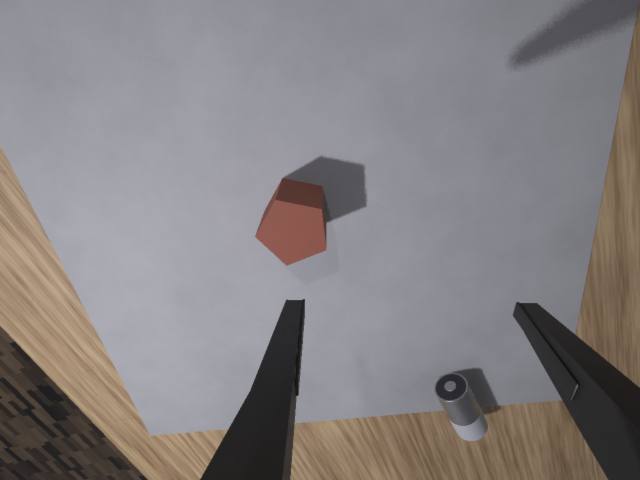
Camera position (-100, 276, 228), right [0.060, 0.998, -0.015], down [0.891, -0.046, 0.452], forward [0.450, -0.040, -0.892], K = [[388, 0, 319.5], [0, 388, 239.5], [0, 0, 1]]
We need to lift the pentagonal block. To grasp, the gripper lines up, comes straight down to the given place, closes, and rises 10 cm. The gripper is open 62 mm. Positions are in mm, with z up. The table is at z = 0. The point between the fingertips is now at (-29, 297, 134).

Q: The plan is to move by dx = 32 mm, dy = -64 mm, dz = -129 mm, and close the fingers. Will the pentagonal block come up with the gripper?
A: No

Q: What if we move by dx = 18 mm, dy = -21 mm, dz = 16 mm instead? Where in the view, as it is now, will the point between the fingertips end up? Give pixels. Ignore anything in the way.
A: (341, 394)

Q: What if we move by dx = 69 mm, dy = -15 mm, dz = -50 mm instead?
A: (352, 359)
